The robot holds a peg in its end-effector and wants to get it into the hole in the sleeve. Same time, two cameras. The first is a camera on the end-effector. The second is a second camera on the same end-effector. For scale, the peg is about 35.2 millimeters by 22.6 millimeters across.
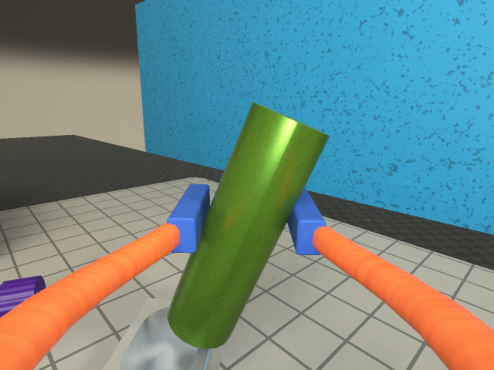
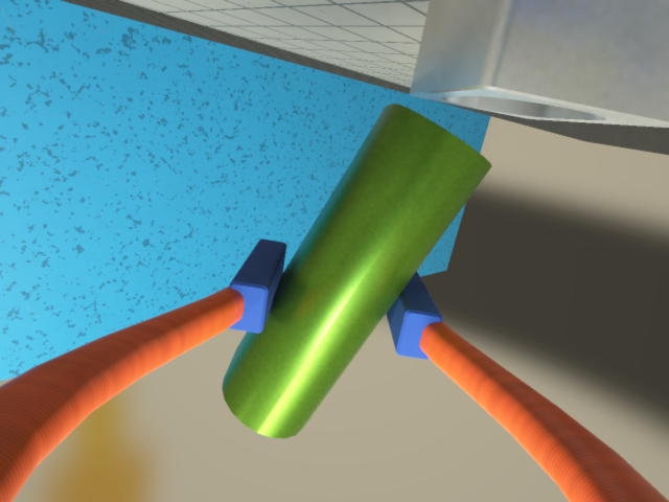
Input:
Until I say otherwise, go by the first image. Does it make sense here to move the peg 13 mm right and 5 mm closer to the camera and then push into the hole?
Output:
Not yet. That move goes the wrong way. Swing the peg's back end 21 degrees left and 7 degrees farther from the camera, pivoting on its leading end. Twist it 4 degrees clockwise, as seen from its back end. Move the peg 13 mm left and 5 mm closer to the camera. Then slide it straight in.
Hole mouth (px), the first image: [166, 340]
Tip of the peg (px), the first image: [203, 306]
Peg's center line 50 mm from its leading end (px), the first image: [258, 183]
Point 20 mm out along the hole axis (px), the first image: [162, 288]
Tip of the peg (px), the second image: [434, 134]
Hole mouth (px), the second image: [513, 108]
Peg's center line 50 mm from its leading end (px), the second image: [312, 317]
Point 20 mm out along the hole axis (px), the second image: [482, 211]
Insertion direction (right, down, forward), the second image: [0.17, -0.93, -0.32]
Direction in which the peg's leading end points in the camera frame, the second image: [0.52, -0.81, -0.26]
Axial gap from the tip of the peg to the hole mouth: 7 mm
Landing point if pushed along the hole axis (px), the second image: [443, 98]
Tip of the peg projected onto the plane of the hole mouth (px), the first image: [203, 324]
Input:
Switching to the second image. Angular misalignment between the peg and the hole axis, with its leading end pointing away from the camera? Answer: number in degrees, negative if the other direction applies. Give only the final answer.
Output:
8
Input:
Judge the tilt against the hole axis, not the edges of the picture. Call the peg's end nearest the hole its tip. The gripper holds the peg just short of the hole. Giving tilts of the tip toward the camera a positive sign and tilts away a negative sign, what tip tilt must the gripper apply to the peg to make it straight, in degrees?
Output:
+8°
